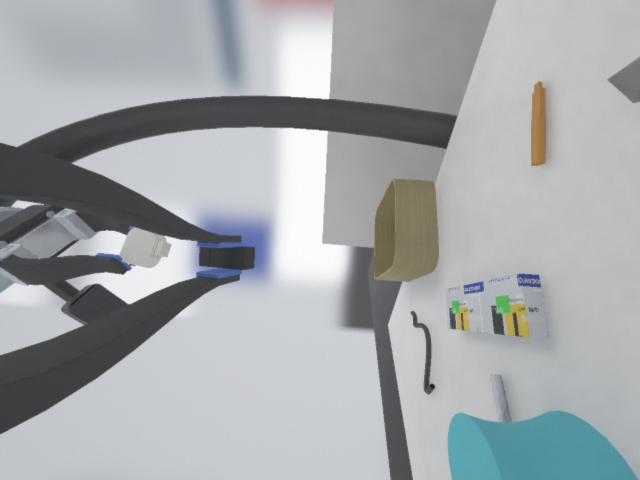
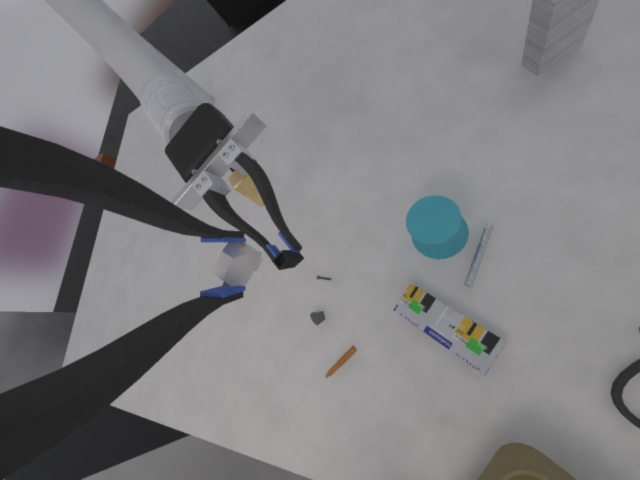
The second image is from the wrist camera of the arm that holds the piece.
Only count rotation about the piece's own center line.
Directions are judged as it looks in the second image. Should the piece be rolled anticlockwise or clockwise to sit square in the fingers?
anticlockwise

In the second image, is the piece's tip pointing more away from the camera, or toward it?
away
